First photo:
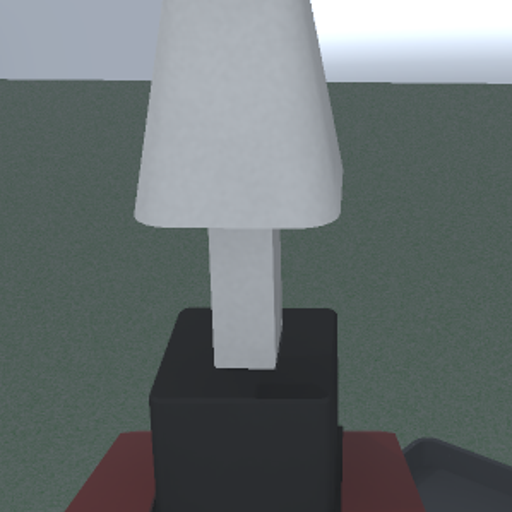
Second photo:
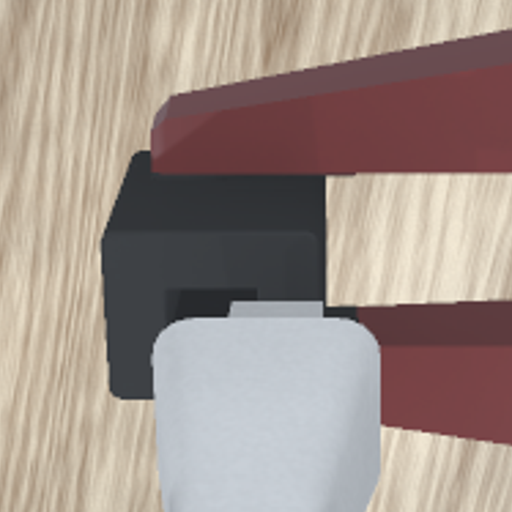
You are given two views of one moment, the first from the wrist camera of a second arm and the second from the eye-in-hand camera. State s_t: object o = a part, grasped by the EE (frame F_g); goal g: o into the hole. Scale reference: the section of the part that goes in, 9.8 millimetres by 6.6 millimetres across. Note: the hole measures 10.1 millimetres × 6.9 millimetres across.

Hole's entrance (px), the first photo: (249, 349)
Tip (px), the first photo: (249, 348)
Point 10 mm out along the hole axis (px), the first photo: (247, 272)
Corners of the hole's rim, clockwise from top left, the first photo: (226, 330), (281, 330), (275, 370), (215, 369)
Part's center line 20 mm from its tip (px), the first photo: (244, 179)
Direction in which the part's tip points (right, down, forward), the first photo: [0.00, 0.94, 0.34]
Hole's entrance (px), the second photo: (211, 318)
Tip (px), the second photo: (278, 328)
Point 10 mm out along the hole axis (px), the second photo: (203, 360)
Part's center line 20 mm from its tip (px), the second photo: (267, 420)
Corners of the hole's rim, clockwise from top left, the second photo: (164, 289), (257, 289), (258, 346), (167, 346)
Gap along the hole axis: 4.1 mm
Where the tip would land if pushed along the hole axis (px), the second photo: (280, 311)
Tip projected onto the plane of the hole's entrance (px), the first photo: (250, 380)

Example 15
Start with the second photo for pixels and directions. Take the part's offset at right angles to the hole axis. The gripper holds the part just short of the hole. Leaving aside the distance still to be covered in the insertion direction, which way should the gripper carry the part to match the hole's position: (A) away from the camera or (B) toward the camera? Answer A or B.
A

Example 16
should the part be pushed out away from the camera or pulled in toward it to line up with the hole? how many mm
pushed out away from the camera, 2.2 mm

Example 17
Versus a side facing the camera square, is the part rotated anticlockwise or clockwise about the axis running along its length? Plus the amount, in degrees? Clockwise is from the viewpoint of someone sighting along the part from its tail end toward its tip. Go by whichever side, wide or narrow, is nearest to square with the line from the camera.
Anticlockwise, 7 deg

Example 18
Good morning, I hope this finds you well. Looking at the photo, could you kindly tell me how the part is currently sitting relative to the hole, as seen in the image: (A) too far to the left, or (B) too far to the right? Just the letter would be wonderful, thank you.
B

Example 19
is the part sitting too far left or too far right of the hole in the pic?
too far right
